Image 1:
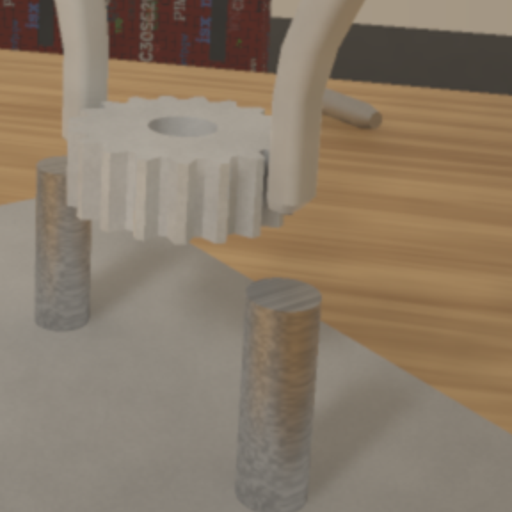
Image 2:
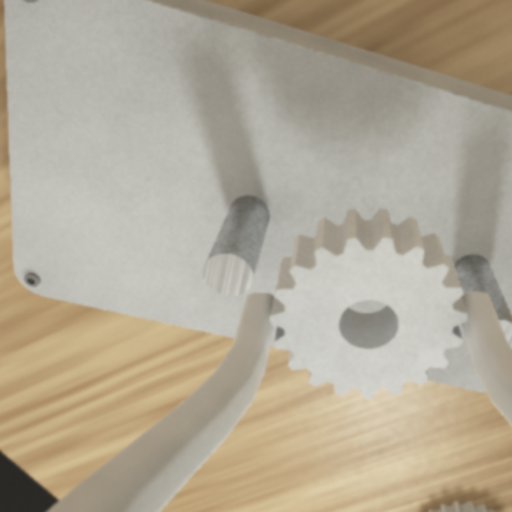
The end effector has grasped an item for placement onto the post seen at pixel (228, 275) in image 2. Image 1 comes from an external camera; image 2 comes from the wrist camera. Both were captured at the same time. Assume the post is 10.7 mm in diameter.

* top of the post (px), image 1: (64, 165)
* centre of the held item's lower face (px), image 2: (366, 290)
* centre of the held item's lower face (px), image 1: (180, 198)
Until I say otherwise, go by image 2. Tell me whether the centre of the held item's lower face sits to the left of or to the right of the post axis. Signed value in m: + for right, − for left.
0.0298
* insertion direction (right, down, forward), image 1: [-0.04, 0.98, 0.20]
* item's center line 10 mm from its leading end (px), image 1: (182, 142)
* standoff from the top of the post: 0.0020 m
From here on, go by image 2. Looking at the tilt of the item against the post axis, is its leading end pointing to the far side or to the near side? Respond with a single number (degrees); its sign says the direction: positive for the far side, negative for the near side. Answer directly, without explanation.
0
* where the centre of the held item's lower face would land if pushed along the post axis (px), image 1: (179, 210)
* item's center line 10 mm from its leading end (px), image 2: (368, 317)
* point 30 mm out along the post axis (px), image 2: (196, 365)
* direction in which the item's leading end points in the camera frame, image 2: [-0.01, -0.53, 0.85]
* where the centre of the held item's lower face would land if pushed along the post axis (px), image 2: (366, 285)
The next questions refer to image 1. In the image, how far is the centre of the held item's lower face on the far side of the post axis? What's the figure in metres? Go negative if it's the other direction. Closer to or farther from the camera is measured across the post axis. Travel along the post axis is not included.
-0.0216
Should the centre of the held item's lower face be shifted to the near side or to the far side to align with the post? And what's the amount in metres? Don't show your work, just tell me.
far side, 0.0216 m
